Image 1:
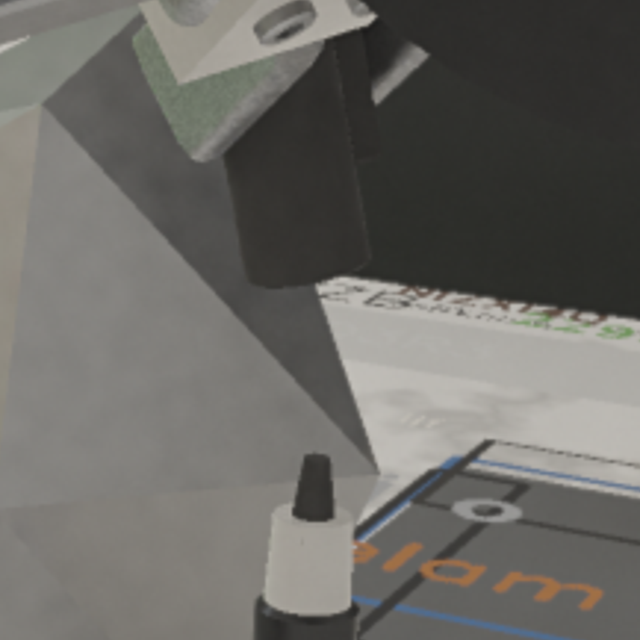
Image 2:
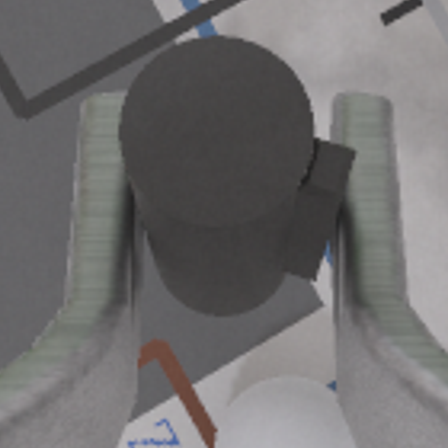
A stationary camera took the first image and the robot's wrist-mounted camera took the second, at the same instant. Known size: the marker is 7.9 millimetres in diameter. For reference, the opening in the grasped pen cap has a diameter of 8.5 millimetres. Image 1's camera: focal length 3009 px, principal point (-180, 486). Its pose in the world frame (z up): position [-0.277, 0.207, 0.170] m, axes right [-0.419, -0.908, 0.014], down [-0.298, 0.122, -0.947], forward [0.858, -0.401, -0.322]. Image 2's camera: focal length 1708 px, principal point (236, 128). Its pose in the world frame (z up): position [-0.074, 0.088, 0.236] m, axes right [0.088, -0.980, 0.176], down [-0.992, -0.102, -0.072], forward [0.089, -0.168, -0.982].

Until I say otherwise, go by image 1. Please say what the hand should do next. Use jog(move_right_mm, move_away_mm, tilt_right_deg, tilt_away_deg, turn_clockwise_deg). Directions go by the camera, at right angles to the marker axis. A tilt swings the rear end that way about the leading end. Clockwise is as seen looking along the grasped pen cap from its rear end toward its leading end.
jog(1.9, 12.2, 14, 0, 0)
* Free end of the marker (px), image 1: (317, 457)
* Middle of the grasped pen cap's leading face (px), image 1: (308, 270)
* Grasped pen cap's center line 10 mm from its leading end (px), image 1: (288, 155)
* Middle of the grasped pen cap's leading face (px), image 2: (222, 248)
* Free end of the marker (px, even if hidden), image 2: (286, 157)
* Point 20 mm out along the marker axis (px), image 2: (338, 143)
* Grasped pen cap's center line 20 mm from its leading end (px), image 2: (220, 199)
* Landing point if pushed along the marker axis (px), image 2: (184, 248)
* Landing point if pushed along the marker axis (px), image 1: (292, 499)
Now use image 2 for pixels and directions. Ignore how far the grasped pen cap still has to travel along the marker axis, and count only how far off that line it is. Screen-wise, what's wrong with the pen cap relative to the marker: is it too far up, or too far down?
It's too far down on the screen.
